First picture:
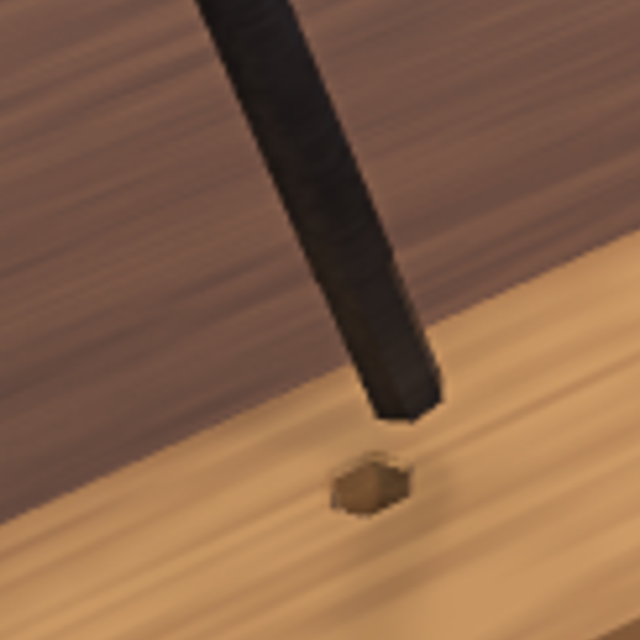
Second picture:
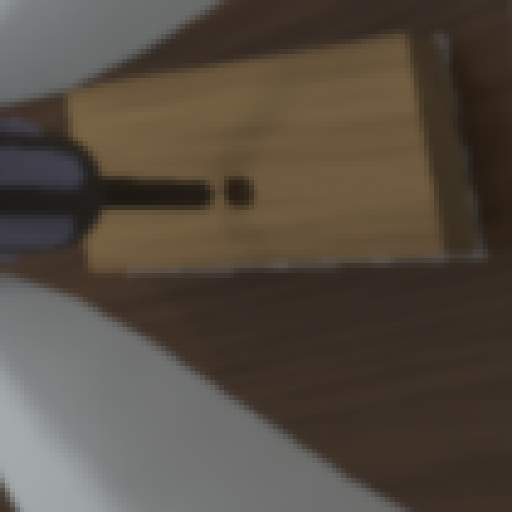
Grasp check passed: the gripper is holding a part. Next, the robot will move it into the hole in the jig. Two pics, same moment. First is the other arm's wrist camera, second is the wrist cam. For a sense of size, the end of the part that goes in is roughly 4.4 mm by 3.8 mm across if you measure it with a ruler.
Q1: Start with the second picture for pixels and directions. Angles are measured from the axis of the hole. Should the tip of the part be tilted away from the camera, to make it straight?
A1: No
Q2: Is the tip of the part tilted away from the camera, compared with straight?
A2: Yes
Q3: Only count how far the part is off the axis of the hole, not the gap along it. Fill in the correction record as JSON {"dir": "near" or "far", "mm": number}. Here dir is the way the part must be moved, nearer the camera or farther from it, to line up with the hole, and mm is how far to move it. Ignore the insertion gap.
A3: {"dir": "near", "mm": 3.5}
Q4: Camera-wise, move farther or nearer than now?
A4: Nearer
